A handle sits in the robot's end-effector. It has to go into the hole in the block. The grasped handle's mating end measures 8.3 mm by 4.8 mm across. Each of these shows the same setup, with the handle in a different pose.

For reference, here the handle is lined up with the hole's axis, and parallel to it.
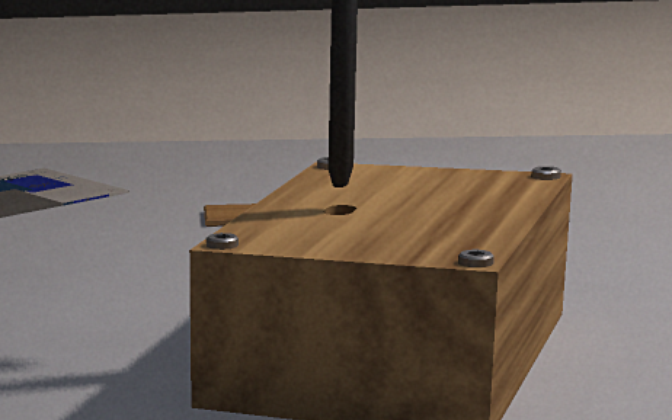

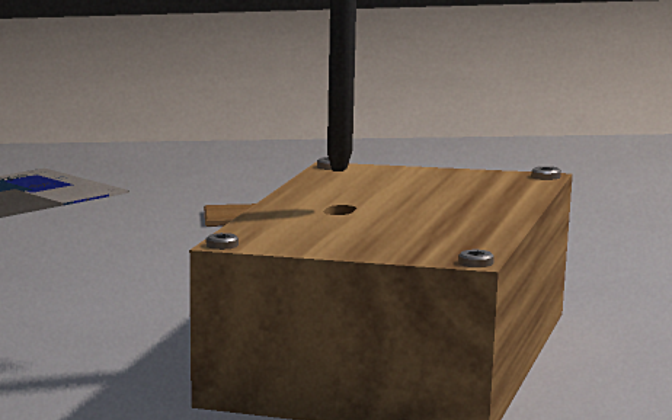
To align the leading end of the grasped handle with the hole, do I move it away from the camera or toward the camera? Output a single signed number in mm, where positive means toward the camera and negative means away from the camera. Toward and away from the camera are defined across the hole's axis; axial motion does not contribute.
0
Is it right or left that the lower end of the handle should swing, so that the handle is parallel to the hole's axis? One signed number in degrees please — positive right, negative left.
0
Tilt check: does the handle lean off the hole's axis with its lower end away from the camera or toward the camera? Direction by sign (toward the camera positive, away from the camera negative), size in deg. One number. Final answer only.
0
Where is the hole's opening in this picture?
(339, 210)
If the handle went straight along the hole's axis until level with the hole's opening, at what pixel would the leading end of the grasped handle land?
(338, 209)
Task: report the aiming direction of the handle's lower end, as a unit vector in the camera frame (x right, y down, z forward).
[0.05, 0.93, 0.36]

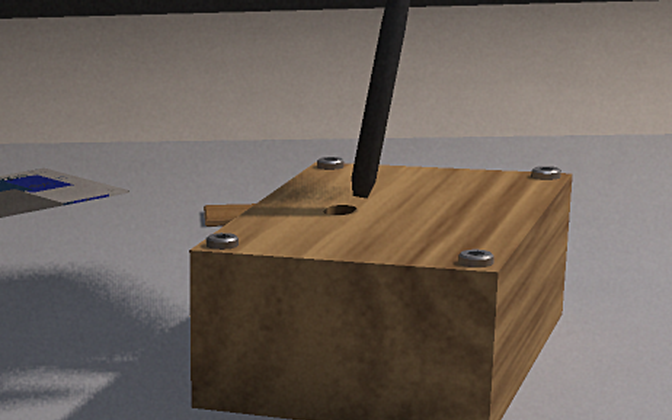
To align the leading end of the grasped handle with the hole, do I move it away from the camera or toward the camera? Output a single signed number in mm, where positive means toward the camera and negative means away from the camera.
-1
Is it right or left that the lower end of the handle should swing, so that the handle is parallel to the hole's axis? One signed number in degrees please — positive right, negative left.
10
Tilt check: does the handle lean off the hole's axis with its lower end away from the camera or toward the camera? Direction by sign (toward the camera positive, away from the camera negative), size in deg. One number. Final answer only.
14
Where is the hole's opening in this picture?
(339, 210)
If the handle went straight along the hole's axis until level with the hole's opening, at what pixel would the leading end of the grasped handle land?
(359, 211)
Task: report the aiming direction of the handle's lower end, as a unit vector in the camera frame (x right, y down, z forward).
[-0.16, 0.98, 0.15]

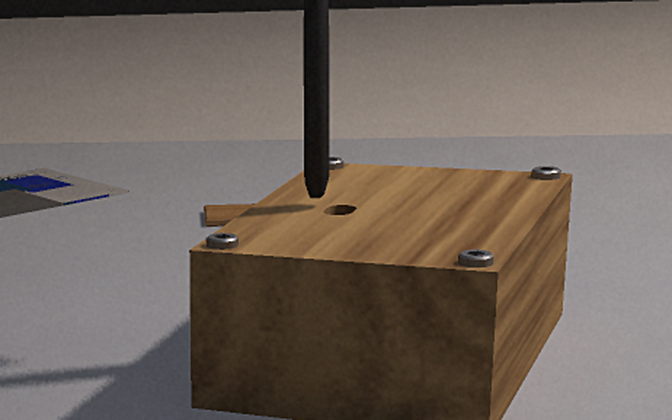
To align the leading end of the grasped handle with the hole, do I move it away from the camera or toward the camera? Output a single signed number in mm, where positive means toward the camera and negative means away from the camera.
4
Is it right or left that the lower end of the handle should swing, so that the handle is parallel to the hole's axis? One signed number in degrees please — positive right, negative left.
-1
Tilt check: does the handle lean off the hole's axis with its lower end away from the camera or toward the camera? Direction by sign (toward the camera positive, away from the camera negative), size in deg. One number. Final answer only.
-2
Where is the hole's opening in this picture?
(339, 210)
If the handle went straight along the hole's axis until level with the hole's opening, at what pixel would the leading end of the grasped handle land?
(316, 206)
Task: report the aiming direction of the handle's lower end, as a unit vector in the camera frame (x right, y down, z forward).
[0.08, 0.92, 0.39]

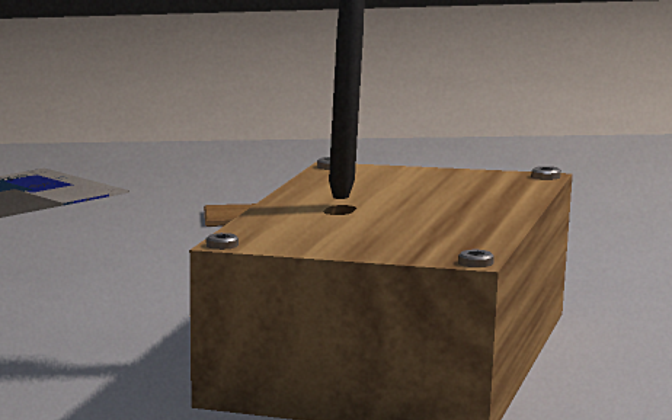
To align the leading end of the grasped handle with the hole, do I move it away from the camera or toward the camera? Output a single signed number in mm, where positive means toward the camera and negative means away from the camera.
3
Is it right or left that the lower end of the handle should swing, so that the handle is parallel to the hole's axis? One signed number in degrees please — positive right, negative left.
2
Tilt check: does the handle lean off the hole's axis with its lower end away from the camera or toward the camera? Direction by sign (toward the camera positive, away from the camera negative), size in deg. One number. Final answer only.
6
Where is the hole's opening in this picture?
(339, 210)
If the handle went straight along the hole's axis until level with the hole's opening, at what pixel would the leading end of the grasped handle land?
(340, 207)
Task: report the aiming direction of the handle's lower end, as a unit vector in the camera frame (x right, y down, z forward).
[0.00, 0.96, 0.27]

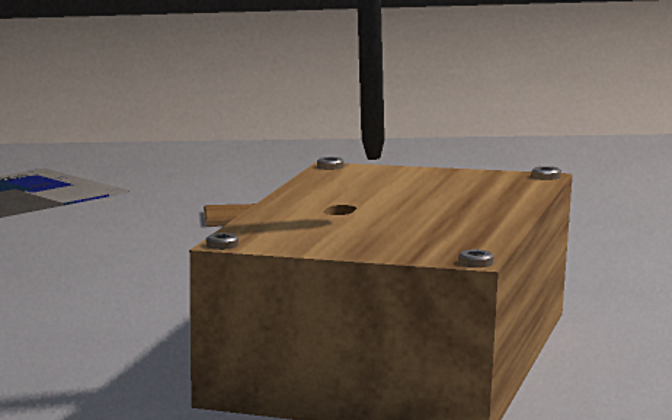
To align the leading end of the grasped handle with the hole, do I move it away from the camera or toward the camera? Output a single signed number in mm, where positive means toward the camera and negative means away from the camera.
-8
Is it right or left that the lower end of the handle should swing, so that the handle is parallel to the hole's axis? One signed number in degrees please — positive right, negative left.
-3
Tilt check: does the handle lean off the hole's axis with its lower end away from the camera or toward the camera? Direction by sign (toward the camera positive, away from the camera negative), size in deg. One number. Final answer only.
-1
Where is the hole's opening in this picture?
(339, 210)
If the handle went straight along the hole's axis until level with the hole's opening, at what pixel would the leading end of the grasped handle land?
(371, 218)
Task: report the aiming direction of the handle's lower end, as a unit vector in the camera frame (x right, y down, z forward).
[0.11, 0.93, 0.36]

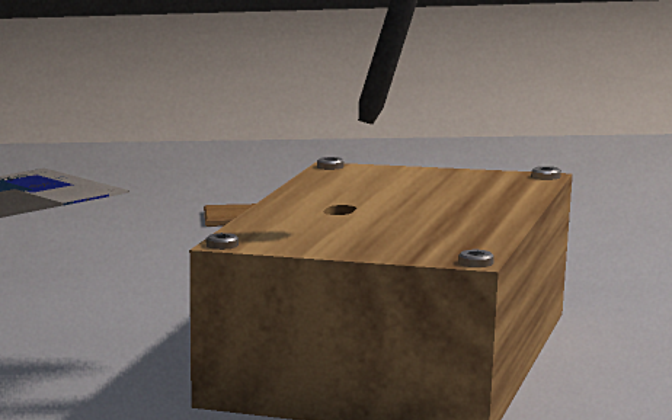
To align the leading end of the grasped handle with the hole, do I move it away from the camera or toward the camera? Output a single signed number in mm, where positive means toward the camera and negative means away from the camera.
-18
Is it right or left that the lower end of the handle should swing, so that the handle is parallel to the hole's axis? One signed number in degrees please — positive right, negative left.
16
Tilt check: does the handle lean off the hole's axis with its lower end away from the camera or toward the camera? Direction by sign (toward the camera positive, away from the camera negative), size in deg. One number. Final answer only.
12
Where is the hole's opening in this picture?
(339, 210)
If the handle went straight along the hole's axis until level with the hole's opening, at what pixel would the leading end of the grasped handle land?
(362, 228)
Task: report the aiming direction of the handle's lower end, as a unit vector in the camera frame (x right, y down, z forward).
[-0.27, 0.94, 0.21]

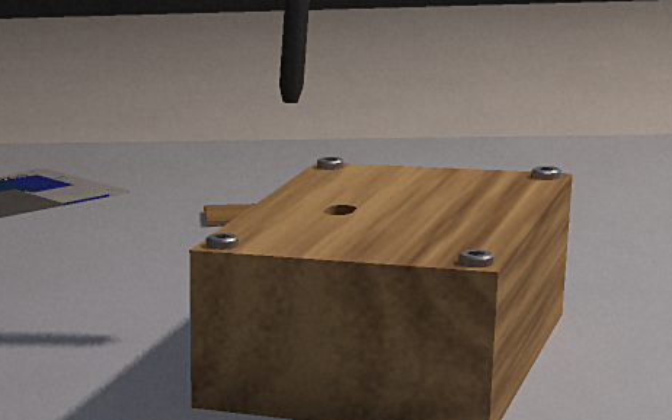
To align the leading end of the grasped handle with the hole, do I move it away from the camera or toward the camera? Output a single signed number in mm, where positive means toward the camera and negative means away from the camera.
24
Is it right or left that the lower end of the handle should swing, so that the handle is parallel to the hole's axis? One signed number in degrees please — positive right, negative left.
3
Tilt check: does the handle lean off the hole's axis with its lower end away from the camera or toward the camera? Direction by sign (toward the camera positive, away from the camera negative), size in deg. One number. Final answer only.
12
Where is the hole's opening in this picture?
(339, 210)
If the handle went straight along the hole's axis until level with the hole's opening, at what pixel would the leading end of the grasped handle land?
(289, 188)
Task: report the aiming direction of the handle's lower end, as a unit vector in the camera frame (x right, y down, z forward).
[-0.04, 0.99, 0.16]
